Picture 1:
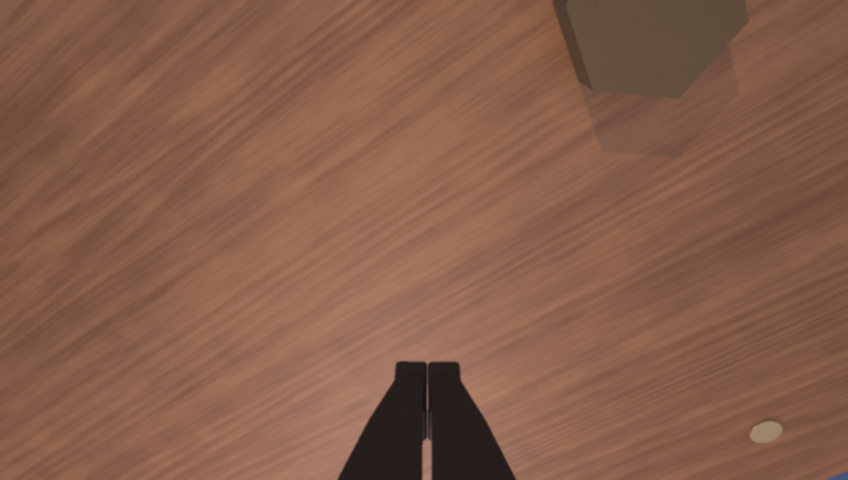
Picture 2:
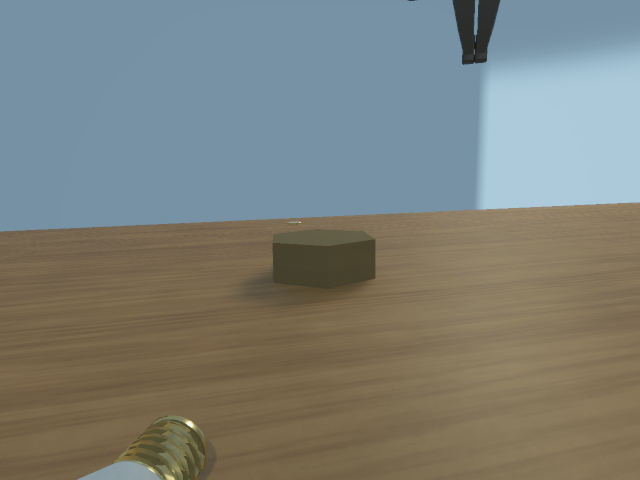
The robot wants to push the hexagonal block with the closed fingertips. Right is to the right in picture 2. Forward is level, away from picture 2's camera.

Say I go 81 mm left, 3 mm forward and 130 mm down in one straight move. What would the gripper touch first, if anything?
Nothing
